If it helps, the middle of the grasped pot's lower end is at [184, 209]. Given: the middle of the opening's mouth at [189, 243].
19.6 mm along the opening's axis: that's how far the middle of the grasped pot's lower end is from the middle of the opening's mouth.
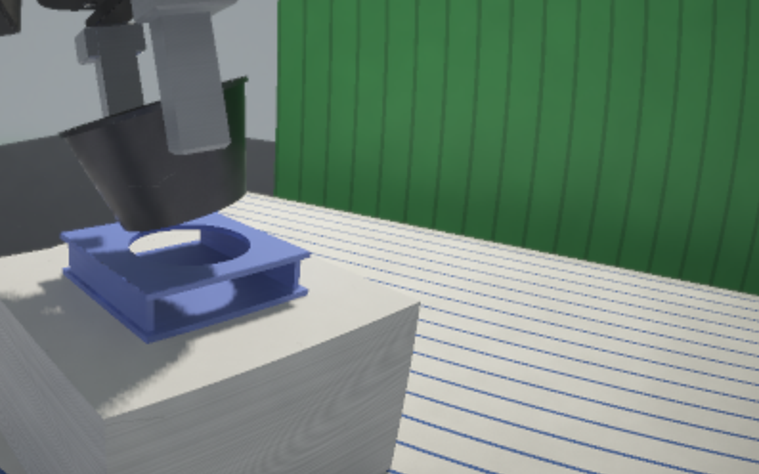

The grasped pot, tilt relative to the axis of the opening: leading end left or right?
right
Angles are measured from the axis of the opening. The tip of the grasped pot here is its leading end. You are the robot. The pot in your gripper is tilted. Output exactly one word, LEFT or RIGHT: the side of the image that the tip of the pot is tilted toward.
RIGHT
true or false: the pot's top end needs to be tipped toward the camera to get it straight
true
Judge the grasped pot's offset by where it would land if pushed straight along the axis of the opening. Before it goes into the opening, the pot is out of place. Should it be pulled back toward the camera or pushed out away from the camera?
Pushed out
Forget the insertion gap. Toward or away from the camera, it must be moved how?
Away from the camera
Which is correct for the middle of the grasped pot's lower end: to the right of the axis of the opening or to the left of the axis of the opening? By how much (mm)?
2.0 mm left
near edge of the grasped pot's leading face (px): [182, 223]
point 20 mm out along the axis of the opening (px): [189, 195]
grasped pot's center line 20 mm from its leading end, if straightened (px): [184, 156]
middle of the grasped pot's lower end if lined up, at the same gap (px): [189, 196]
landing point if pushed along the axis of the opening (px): [184, 259]
